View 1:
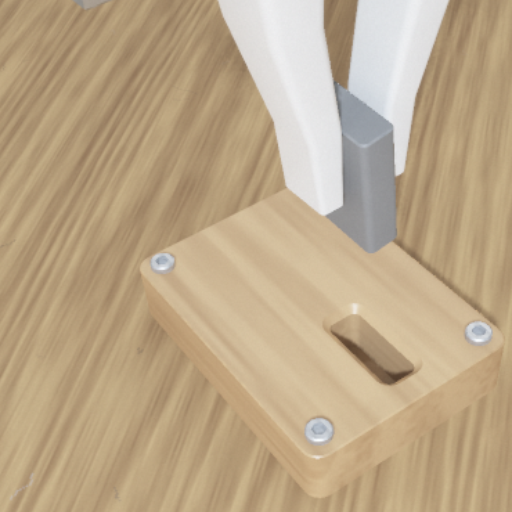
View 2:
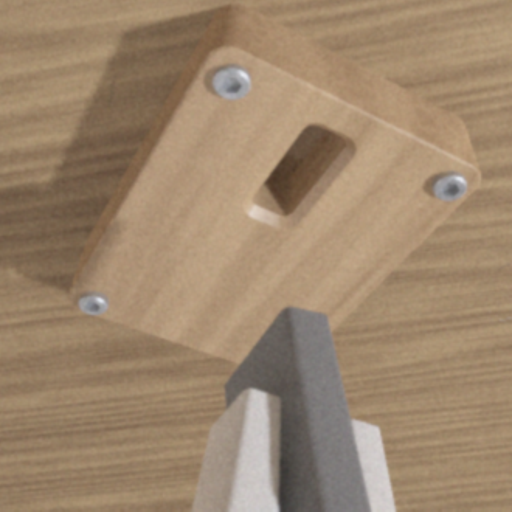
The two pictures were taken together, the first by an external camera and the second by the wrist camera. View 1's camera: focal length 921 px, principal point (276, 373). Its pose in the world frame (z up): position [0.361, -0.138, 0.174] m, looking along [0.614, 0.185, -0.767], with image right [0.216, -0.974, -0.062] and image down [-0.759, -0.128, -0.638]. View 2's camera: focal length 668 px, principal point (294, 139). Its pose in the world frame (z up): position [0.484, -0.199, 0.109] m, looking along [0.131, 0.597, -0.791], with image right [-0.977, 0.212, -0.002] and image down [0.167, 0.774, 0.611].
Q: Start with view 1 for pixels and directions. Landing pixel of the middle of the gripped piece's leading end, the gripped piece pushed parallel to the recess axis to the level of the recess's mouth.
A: (350, 324)

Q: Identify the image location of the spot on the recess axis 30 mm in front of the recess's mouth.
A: (373, 245)

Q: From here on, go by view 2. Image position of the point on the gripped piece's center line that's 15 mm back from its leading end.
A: (287, 446)

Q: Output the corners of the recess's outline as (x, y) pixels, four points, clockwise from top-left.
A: (309, 127), (350, 147), (287, 225), (248, 208)

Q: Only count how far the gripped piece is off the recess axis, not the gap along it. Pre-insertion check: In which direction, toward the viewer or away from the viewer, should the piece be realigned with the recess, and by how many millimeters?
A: Toward the viewer, 7 mm

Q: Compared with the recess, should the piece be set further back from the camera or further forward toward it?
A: Further forward

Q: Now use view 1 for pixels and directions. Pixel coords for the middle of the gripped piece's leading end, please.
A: (350, 217)

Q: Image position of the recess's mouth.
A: (371, 342)

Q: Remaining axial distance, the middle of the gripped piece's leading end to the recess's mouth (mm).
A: 33 mm

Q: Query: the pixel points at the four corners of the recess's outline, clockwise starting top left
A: (326, 323), (355, 306), (418, 363), (388, 382)

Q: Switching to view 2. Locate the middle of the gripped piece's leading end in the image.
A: (274, 351)

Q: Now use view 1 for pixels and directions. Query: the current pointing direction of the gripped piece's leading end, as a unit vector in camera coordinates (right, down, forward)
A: [0.13, 0.53, 0.84]

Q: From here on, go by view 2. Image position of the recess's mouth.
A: (297, 179)

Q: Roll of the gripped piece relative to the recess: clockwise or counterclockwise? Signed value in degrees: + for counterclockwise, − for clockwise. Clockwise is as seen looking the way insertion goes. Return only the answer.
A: +1.7

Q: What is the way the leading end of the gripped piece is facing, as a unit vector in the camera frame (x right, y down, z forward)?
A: [-0.15, -0.61, 0.78]

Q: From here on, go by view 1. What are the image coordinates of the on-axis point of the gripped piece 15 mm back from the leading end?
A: (345, 164)

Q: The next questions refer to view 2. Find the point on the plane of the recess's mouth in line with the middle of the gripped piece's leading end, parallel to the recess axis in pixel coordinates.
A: (278, 204)
